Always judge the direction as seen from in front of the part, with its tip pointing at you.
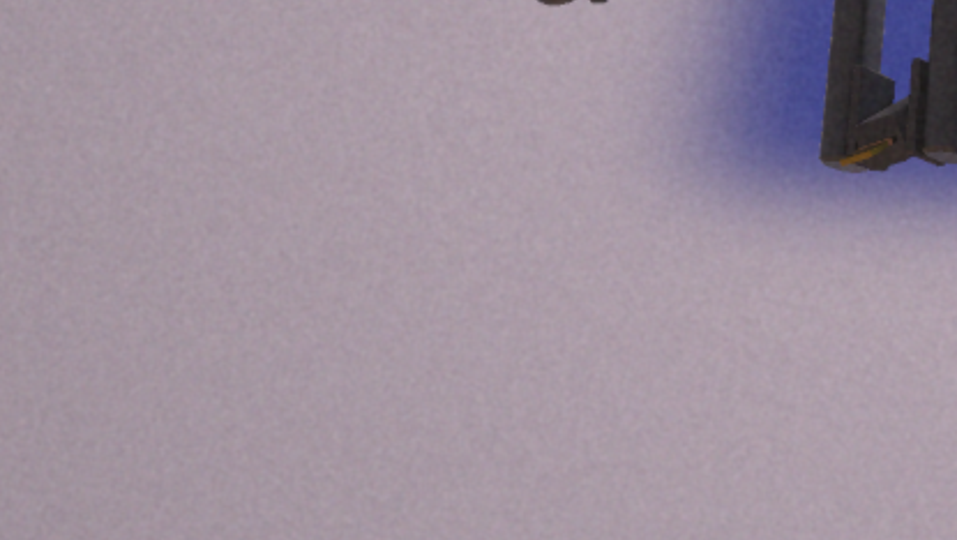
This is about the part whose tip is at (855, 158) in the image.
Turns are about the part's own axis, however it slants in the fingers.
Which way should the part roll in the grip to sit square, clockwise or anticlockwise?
clockwise
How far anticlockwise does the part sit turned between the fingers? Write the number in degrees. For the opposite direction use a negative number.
11
